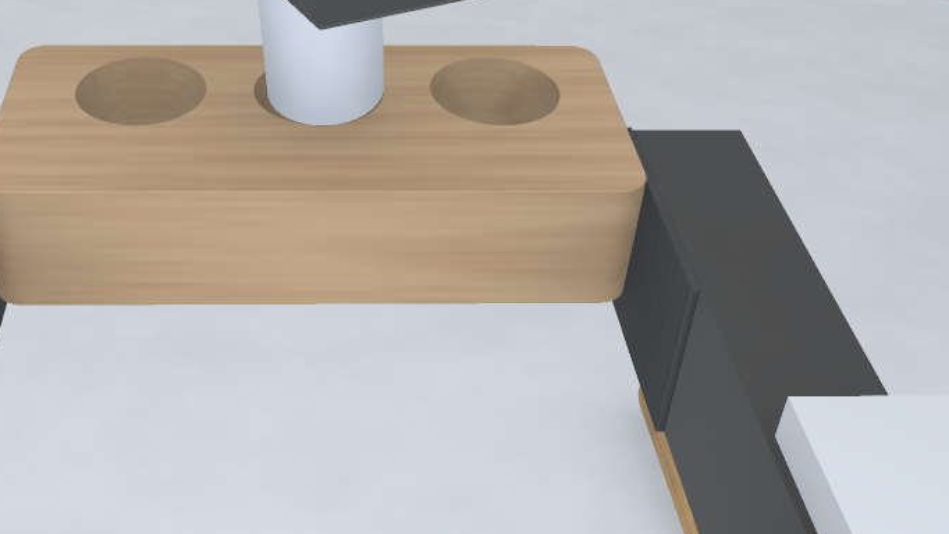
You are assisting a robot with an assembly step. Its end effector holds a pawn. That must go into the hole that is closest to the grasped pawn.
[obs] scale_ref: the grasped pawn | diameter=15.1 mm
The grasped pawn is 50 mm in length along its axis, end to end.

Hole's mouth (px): (318, 89)
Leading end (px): (325, 90)
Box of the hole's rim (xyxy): [254, 57, 383, 125]
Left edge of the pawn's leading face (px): (271, 92)
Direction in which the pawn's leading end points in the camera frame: [0.05, 0.72, 0.69]
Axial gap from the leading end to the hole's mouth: 1.2 mm
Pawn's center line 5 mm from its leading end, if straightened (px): (326, 56)
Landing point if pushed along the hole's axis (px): (325, 98)
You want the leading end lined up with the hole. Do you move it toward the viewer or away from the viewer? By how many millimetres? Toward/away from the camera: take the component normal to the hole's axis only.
2.0 mm away
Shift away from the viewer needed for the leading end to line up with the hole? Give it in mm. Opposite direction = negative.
2.0
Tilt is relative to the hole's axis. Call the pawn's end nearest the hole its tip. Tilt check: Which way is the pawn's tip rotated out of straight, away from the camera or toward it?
The tip is rotated 8° away from the camera.
